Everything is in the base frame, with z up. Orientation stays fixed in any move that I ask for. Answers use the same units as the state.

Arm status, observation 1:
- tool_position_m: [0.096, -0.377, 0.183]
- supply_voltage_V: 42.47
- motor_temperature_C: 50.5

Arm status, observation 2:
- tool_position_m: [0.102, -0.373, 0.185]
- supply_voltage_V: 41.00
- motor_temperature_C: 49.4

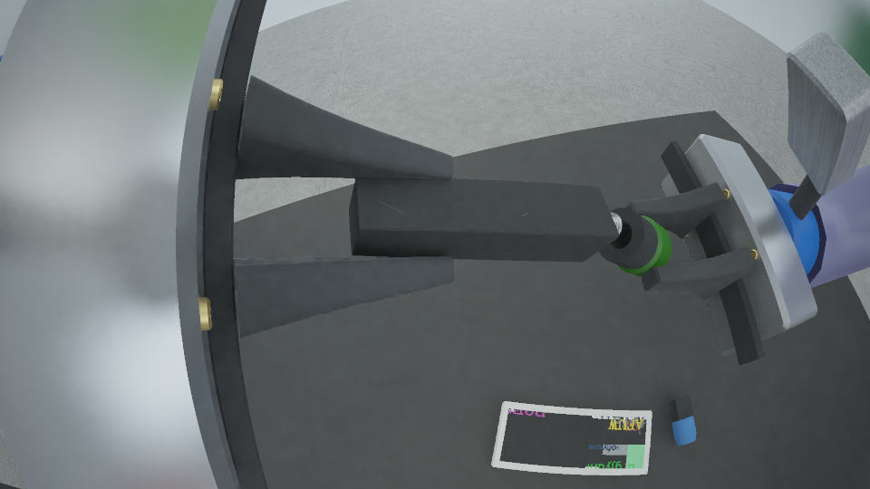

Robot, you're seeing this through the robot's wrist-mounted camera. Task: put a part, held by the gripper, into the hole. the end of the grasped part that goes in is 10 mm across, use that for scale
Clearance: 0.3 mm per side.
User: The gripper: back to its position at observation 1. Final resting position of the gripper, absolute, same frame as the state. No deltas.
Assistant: [0.096, -0.377, 0.183]
